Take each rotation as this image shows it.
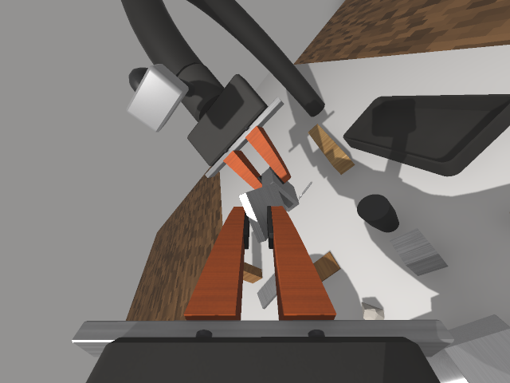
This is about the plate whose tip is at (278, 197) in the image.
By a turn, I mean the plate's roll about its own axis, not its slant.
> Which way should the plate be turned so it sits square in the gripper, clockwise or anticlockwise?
Clockwise
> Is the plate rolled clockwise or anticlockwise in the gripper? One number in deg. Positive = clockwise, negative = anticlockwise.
-23
